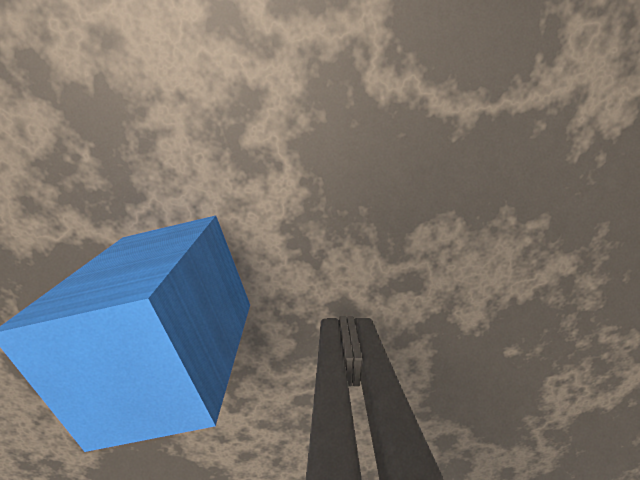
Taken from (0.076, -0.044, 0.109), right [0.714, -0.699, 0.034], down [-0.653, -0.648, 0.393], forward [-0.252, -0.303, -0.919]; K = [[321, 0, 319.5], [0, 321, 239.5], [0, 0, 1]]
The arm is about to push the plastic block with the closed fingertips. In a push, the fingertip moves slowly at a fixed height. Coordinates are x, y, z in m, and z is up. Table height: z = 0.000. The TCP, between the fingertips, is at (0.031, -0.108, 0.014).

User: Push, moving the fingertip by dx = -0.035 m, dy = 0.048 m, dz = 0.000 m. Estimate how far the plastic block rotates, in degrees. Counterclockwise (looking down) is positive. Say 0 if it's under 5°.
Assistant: -45

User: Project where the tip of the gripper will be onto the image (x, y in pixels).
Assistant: (180, 310)

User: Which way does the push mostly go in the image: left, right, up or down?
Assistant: left

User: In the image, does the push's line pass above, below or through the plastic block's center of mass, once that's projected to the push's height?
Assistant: Below it
